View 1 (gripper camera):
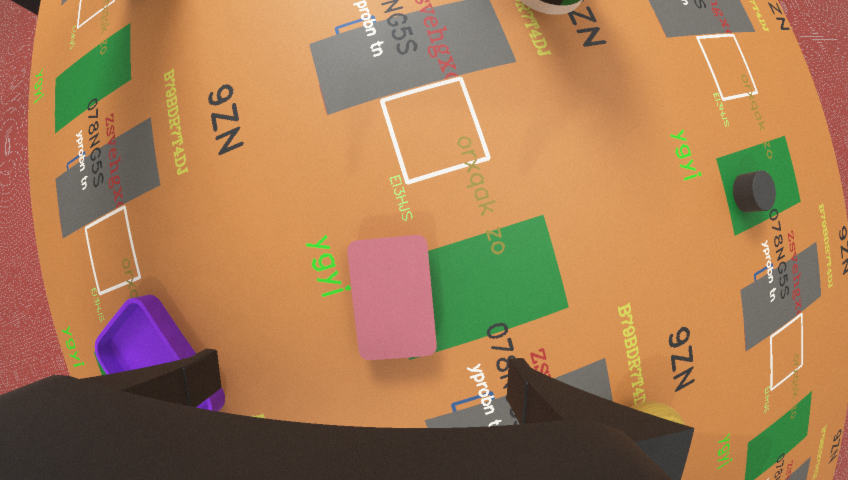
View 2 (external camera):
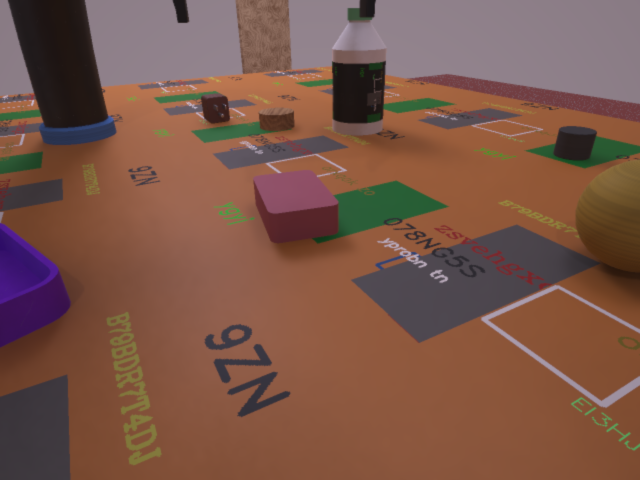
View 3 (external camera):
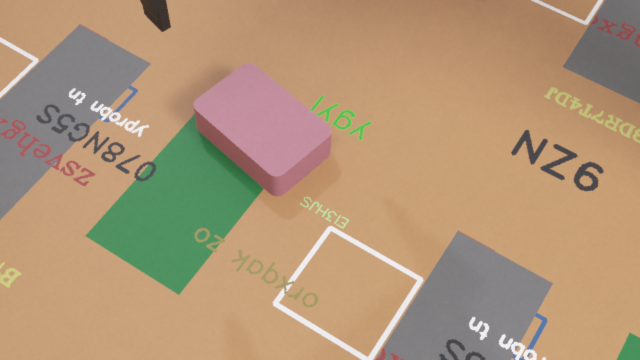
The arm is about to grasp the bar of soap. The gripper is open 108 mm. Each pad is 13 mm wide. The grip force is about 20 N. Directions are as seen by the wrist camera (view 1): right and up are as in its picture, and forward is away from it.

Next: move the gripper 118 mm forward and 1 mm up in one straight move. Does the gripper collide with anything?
No

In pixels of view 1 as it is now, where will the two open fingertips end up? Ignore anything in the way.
(305, 312) and (469, 314)

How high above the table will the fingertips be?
22 mm

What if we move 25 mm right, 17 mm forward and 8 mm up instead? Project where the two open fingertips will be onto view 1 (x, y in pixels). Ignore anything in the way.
(290, 343) and (558, 342)

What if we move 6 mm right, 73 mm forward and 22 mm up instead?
(290, 289) and (490, 291)

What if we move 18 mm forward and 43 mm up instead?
(234, 255) and (500, 256)

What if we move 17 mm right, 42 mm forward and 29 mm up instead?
(290, 284) and (526, 284)
